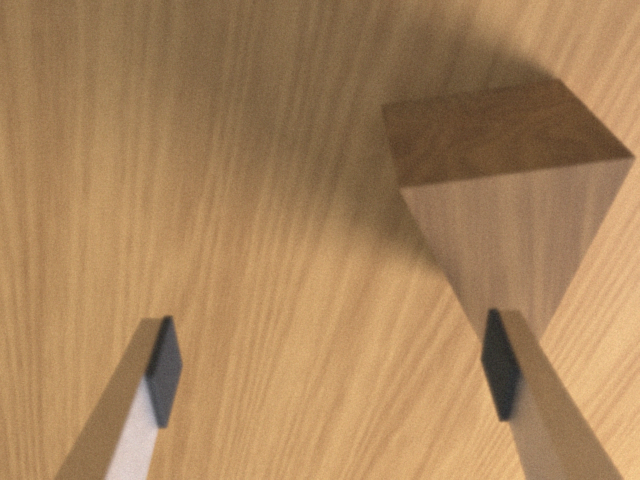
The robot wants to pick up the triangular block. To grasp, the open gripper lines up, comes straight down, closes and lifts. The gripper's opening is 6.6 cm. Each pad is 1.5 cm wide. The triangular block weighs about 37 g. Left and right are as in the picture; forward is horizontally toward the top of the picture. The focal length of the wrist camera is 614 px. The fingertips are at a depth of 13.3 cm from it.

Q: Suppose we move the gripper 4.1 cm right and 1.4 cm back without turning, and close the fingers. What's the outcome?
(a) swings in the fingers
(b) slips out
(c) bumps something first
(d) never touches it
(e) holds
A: d

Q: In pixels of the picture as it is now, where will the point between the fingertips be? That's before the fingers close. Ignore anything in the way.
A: (510, 382)

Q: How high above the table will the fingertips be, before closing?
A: 4.9 cm
